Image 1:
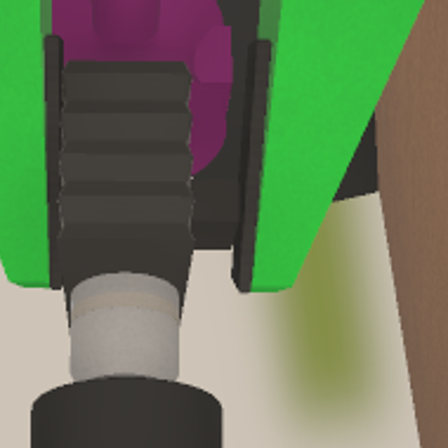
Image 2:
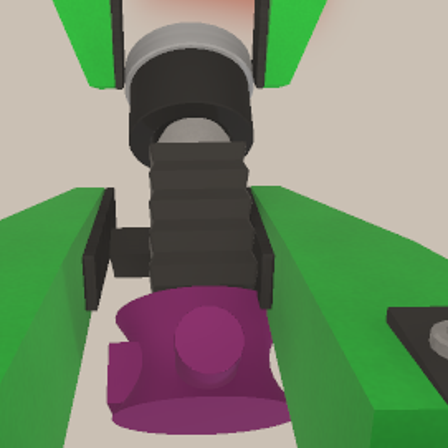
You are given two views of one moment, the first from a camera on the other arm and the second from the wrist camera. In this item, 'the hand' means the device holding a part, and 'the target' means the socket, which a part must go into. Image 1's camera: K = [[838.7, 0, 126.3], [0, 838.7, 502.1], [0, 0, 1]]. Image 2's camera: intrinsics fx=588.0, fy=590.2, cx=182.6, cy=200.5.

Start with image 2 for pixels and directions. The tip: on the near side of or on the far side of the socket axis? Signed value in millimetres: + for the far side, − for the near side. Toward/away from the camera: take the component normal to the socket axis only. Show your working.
Image 2: tip at (193, 137), socket at (191, 143)
Image 1: tip at (124, 390), socket at (126, 409)
Let g be the gap along the axis, d the offset away from image 2's camera, and s the offset to the right in image 2
s ≈ 0.6 mm
In image 2 it looks -1.5 mm out along the axis: 0.8 g + 0.6 d = -1.5
In image 1 it looks 3.2 mm out along the axis: 0.95 g - 0.31 d + 0.02 s = 3.2
Solving: g = 1.8 mm, d = -4.9 mm
Answer: -4.9
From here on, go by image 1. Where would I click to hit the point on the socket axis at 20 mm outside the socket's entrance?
(126, 302)
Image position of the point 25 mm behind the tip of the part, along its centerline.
(124, 253)
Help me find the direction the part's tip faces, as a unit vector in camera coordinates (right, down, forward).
[0.00, 0.98, -0.20]
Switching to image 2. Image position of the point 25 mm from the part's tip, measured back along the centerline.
(197, 223)
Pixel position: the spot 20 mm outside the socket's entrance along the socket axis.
(194, 209)
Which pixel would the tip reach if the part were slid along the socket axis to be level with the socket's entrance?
(193, 131)
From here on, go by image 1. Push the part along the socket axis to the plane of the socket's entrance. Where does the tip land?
(124, 400)
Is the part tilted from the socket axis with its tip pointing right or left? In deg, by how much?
0°
